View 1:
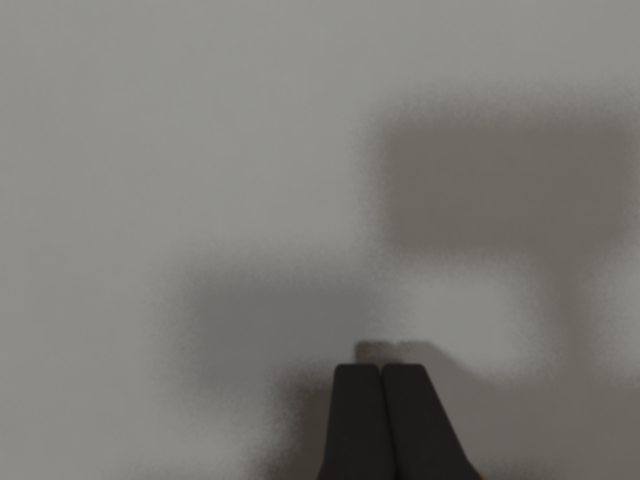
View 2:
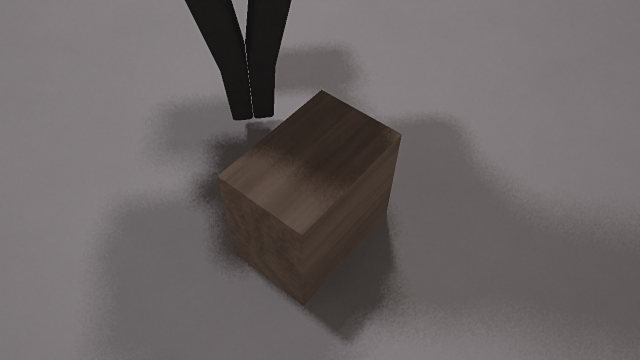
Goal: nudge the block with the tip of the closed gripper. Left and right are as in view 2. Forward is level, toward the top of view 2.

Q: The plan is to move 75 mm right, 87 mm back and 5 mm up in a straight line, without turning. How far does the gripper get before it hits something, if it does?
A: About 24 mm
